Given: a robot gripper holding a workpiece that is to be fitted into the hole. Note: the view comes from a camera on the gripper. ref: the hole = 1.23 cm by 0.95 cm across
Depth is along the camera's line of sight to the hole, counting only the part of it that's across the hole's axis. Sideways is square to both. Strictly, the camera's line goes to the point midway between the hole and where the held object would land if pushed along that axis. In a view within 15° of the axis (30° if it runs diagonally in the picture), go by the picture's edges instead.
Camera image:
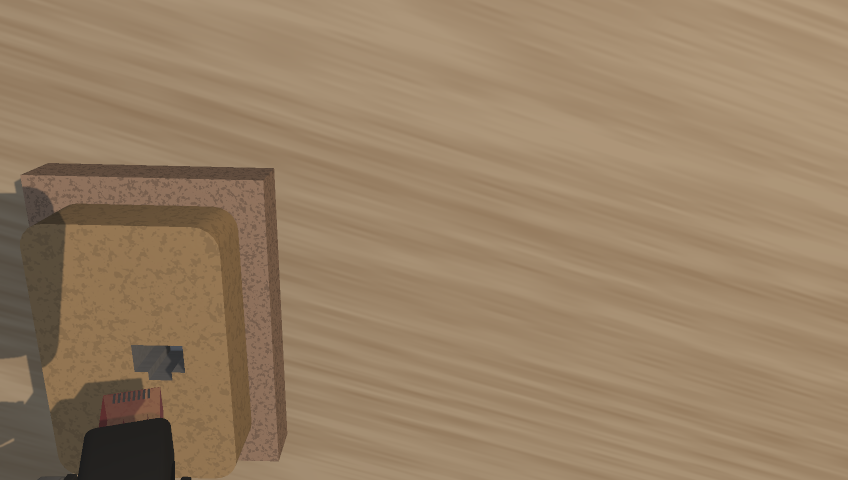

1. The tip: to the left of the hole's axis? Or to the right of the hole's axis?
Right
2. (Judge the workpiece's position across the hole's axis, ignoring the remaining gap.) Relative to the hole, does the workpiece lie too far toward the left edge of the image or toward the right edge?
It lies too far toward the right edge.
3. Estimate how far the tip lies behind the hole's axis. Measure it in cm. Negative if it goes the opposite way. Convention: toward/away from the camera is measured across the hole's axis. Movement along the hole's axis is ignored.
0.20
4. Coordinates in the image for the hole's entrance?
[158, 359]
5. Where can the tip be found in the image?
[133, 402]
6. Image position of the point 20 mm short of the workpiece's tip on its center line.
[129, 462]
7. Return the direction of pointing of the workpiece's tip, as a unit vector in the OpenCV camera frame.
[-0.33, -0.38, 0.87]
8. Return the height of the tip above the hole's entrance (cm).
1.53 cm
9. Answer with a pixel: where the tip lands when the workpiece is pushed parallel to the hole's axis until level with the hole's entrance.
[159, 367]
